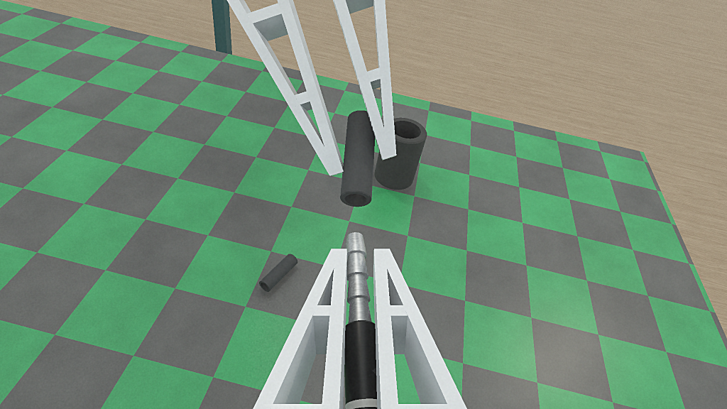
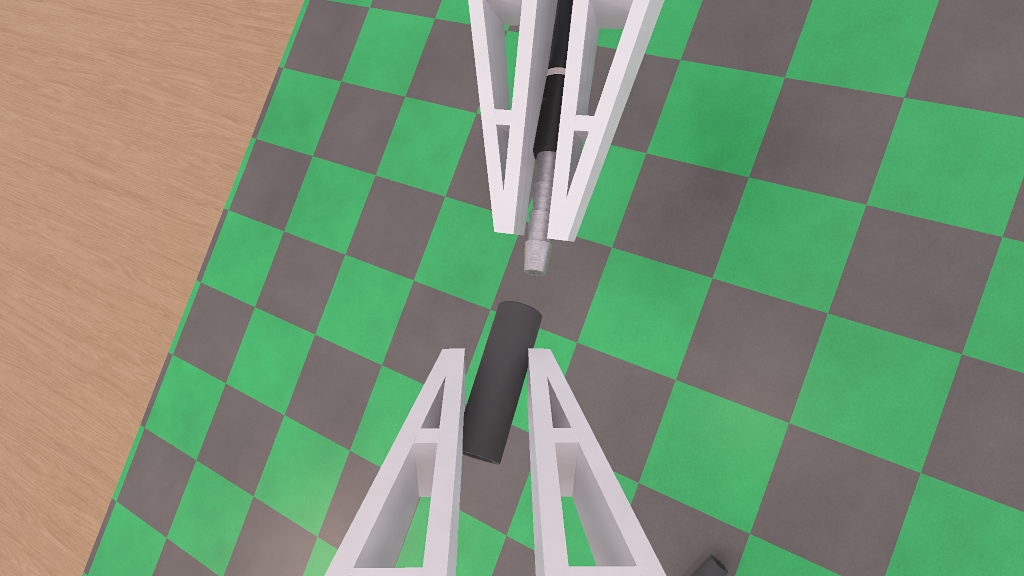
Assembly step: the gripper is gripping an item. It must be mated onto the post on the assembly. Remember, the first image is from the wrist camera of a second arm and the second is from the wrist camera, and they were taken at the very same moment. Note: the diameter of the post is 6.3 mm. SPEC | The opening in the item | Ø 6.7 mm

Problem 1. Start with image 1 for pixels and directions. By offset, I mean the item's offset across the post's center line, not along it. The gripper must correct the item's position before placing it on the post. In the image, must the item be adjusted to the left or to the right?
To the left

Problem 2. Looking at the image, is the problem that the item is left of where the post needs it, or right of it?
It's right of it.

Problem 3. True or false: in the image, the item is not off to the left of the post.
True

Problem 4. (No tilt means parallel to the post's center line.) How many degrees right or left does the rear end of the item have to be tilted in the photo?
7.0° left.

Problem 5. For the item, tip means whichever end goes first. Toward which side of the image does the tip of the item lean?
Left

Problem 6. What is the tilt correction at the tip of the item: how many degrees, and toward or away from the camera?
9.0° toward the camera

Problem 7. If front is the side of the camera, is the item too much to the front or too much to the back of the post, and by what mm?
Too much to the front, 6 mm.

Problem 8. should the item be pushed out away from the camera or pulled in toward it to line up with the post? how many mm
pushed out away from the camera, 6 mm
